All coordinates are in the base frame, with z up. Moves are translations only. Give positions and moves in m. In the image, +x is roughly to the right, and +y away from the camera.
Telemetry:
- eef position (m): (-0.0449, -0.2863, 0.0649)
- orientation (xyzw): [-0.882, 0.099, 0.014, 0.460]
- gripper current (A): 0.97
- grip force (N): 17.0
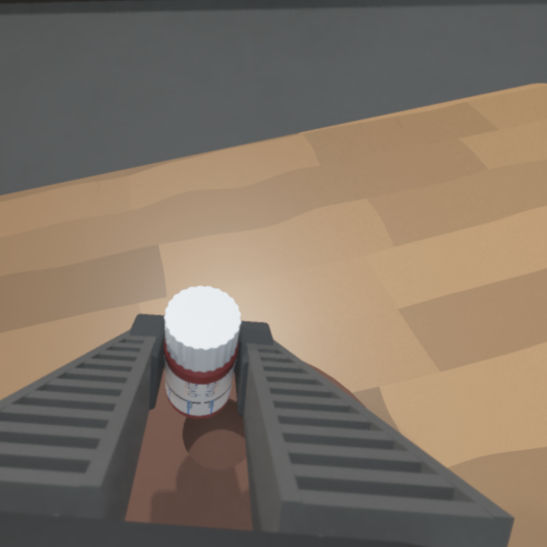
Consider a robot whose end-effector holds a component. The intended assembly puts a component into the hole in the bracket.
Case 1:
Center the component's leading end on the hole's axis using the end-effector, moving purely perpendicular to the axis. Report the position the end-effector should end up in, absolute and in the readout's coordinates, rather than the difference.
(-0.0398, -0.2892, 0.0649)
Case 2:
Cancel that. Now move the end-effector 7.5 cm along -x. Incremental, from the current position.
(-0.0750, 0.0000, 0.0000)
